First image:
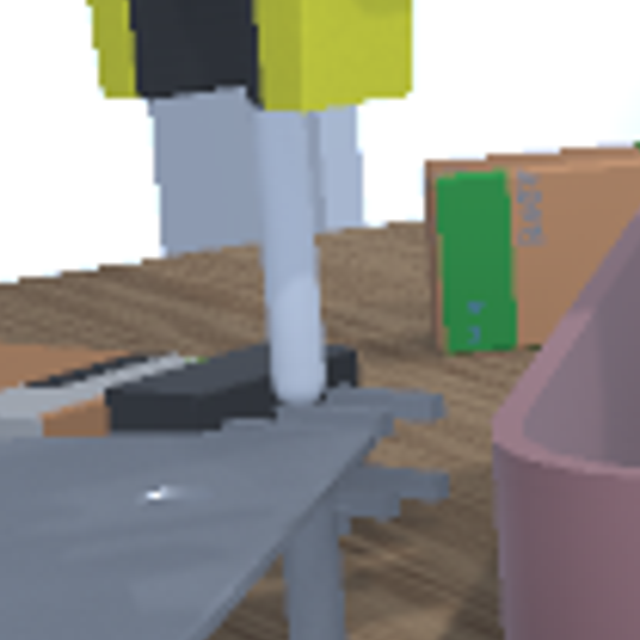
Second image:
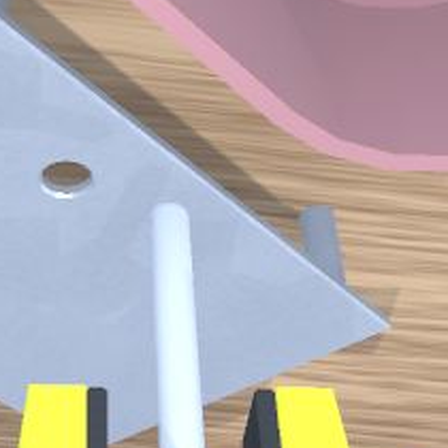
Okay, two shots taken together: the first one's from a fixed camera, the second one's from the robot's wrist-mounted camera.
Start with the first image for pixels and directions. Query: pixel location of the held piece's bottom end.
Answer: (301, 404)

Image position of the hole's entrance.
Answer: (174, 497)

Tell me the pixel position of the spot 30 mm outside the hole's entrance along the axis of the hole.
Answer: (138, 118)

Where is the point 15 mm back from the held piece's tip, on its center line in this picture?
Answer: (285, 210)

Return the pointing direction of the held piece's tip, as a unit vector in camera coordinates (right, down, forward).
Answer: [0.08, 0.95, 0.31]

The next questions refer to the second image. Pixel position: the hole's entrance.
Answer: (66, 180)

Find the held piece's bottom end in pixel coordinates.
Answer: (168, 204)

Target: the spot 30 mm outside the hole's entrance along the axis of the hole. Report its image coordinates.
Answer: (62, 414)

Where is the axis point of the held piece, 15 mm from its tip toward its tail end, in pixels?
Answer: (175, 323)

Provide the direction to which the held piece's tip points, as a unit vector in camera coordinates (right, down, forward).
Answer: [0.01, -0.76, 0.65]

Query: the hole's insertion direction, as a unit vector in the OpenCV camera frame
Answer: [0.01, -0.76, 0.65]

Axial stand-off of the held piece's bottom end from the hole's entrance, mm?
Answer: 7.9 mm

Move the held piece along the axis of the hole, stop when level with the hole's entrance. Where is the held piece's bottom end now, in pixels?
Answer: (165, 149)

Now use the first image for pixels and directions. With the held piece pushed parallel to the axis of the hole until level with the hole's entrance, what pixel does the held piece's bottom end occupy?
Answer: (309, 503)

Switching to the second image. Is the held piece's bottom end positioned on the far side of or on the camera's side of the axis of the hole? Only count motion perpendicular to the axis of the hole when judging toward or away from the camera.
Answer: camera's side

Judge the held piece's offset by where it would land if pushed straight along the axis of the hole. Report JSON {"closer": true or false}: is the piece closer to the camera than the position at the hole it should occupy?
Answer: {"closer": true}
